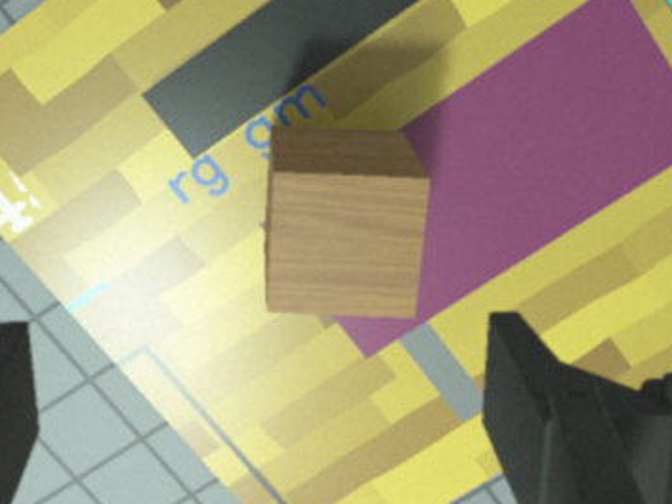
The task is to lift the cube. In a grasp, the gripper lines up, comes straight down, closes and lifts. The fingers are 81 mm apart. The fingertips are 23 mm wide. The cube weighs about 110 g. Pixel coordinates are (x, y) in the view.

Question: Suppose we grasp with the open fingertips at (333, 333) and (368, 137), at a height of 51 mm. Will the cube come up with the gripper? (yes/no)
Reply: yes
